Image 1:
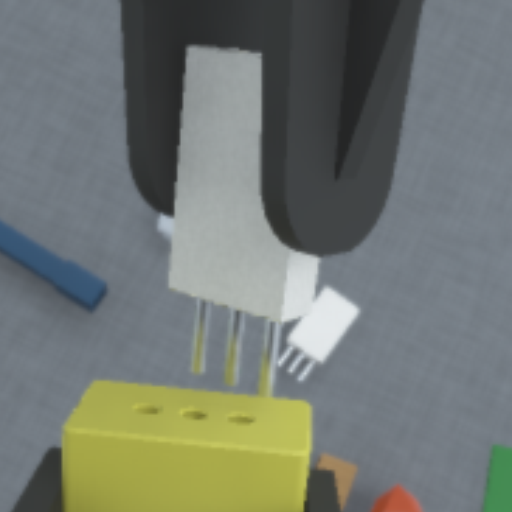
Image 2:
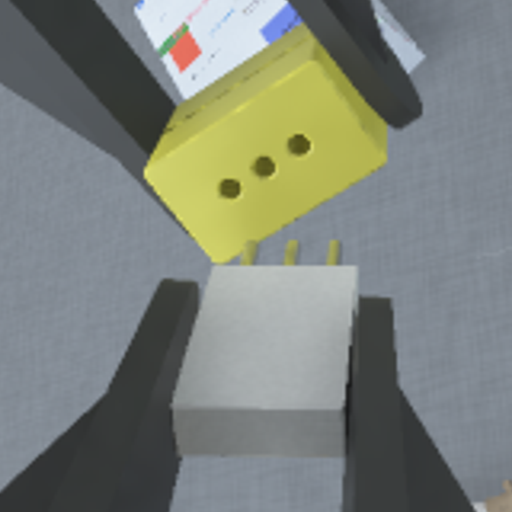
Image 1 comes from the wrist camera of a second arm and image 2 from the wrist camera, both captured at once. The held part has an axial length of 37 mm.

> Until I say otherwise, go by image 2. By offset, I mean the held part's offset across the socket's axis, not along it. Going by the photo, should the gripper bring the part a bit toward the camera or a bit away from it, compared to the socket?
A bit toward the camera, 9 mm.
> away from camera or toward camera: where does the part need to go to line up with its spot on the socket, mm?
toward camera, 9 mm
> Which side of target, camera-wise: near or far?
Far.
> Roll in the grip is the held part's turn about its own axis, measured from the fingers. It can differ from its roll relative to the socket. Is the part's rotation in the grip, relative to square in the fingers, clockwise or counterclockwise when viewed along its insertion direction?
Counterclockwise
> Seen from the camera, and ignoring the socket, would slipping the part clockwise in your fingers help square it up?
Yes
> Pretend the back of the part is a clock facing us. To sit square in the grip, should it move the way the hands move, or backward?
It should move the way the hands move, 6°.
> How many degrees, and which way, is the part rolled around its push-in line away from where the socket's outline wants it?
33° clockwise.
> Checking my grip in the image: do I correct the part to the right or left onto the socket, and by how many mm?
Left, 6 mm
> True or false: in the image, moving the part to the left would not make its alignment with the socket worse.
True
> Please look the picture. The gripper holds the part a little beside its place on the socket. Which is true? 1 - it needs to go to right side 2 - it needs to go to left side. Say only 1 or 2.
2
